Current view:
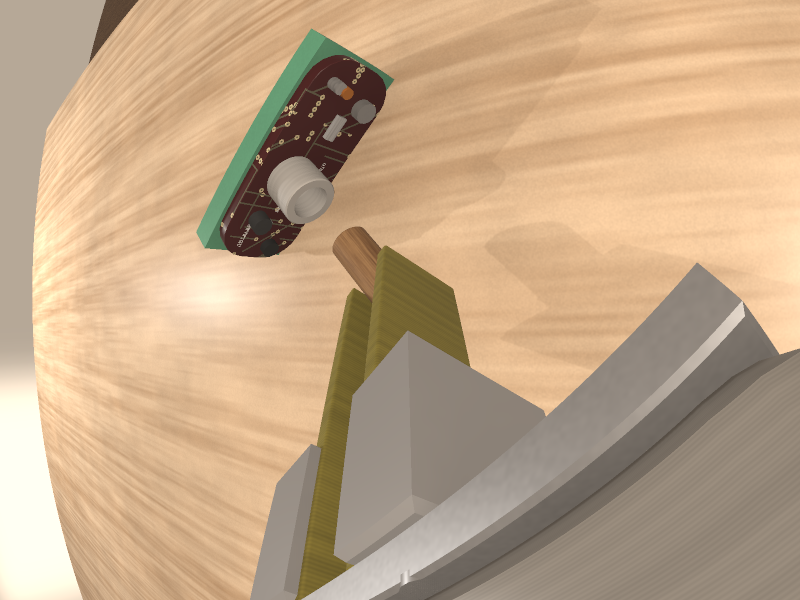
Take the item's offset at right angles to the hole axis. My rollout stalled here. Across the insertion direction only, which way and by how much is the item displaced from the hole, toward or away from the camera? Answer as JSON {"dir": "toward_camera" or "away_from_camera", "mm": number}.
{"dir": "toward_camera", "mm": 3.2}
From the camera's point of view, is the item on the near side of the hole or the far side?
The near side.
